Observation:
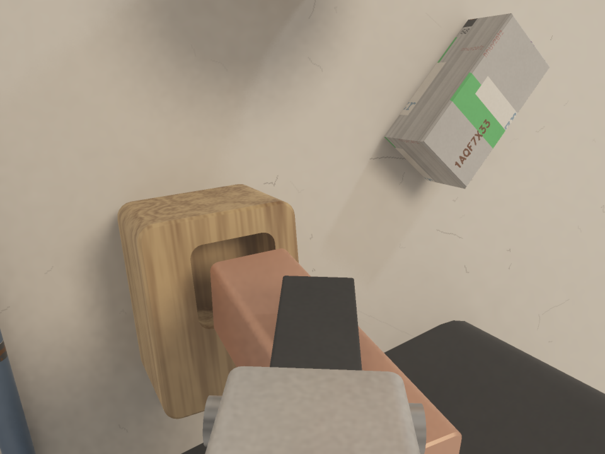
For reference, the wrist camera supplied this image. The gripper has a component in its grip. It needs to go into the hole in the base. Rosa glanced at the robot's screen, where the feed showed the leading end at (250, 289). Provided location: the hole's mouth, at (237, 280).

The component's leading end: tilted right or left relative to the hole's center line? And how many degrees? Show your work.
Leading end at (250, 289)
10 mm back along its center line: (267, 312)
If it were straight, that would be at (267, 304)
The difference has a component of 0.6 px right
At about 4.48 px/mm, that's 0.6 / 4.48 = 0.1 mm
Its tail end leans asin(0.1 / 10) = 1° that way, so its leading end points left
=> 1 degree left
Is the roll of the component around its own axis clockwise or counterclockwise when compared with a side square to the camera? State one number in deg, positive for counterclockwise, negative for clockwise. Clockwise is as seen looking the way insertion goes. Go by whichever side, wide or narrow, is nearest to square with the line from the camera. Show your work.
Across its leading end, its midline runs from (211, 298) to (286, 280)
Square to the camera, that would run from (217, 314) to (282, 265)
So it's rolled about 29° clockwise
=> -29
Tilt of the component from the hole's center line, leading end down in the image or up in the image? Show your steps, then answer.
Leading end at (250, 289)
10 mm back along its center line: (267, 312)
If it were straight, that would be at (267, 304)
The difference has a component of 9.1 px down in the image
At about 4.48 px/mm, that's 9.1 / 4.48 = 2.0 mm
Its tail end leans asin(2.0 / 10) = 12° that way, so its leading end points up in the image
=> up
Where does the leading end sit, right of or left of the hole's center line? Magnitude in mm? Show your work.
Leading end at (250, 289), hole at (237, 280)
Gap along the axis ≈ 6.7 mm
Pushed straight in, it lands at (240, 280)
Its miss has a component of 2.8 px right
Scale that way ≈ 4.09 px/mm
Offset = 2.8 / 4.09 = 0.7 mm
=> 0.7 mm right
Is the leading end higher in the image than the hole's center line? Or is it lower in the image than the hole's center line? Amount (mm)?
0.2 mm lower
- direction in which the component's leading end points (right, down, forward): [-0.44, -0.40, 0.81]
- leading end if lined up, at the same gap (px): (247, 289)
